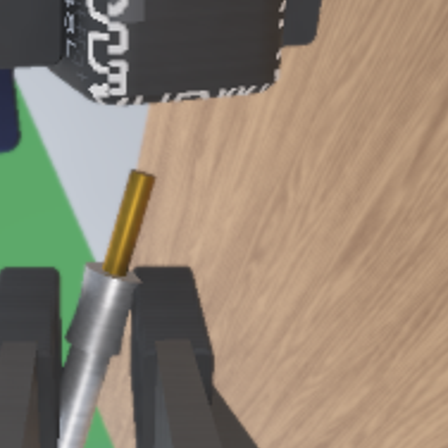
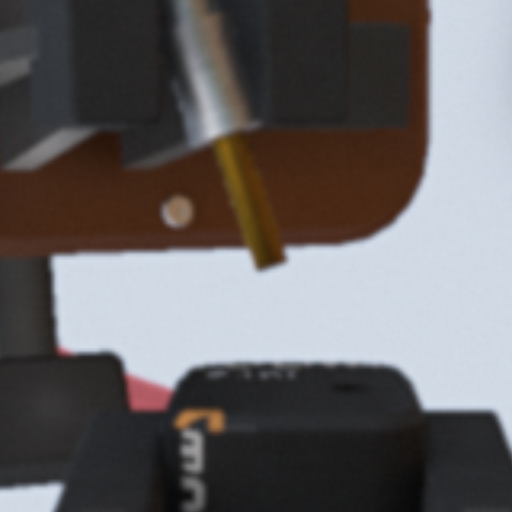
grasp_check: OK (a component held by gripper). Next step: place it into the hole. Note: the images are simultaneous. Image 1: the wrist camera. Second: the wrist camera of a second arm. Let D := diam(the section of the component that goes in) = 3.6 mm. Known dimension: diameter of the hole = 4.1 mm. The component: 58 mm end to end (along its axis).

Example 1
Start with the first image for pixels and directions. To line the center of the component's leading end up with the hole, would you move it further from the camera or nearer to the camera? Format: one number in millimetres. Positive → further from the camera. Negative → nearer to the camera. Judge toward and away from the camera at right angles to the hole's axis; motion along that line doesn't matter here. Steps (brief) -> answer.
The first image: tip at (143, 173), hole at (193, 71)
The second image: tip at (272, 267), hole at (352, 387)
Let g be the gap along the axis, d the offset away from the first image's camera, and s the offset to the right in the first image
s ≈ -6.2 mm
In the first image it looks 12.9 mm out along the axis: 0.98 g - 0.21 d = 12.9
In the second image it looks -8.3 mm across the axis (right is positive): 0.42 d + 0.91 s = -8.3
Solving: g = 11.8 mm, d = -6.3 mm
Answer: 6.3

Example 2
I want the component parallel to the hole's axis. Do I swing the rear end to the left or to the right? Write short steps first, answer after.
Tip at (143, 173)
30 mm back along its center line: (82, 379)
If it were straight, that would be at (140, 372)
The difference has a component of 56.0 px to the left
At about 6.94 px/mm, that's 56.0 / 6.94 = 8.1 mm
Its rear end leans asin(8.1 / 30) = 16° that way, so its tip points to the right
Answer: Right

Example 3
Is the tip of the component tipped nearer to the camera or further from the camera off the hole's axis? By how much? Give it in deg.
Further, 11°

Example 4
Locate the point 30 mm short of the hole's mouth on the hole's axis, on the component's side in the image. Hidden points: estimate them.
(185, 281)

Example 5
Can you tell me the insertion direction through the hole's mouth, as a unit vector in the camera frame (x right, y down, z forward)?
[-0.01, -0.88, -0.48]

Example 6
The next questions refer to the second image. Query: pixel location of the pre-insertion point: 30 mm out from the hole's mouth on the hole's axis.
(356, 80)

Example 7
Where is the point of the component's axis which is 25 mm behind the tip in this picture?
(190, 23)

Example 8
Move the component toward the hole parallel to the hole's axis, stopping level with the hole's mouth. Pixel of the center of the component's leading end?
(273, 380)

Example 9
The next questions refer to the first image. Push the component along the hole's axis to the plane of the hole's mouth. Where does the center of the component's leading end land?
(144, 82)
